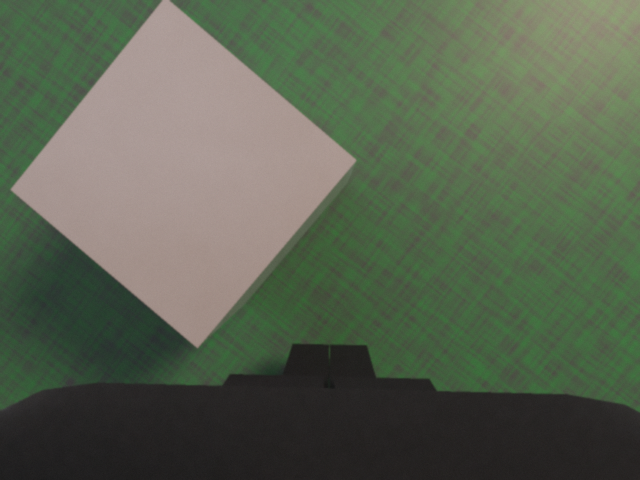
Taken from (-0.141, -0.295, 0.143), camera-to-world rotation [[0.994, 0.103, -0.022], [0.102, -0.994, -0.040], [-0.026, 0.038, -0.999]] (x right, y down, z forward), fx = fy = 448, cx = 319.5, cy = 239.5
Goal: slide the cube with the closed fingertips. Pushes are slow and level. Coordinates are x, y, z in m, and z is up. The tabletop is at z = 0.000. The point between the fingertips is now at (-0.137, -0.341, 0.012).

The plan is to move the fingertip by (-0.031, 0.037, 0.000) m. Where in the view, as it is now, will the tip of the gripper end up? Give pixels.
(237, 244)

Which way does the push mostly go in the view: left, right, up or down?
up

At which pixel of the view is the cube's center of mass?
(214, 185)

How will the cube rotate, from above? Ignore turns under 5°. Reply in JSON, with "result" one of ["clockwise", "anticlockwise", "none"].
{"result": "clockwise"}

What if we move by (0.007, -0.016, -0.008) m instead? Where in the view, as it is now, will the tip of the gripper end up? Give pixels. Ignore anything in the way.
(347, 422)
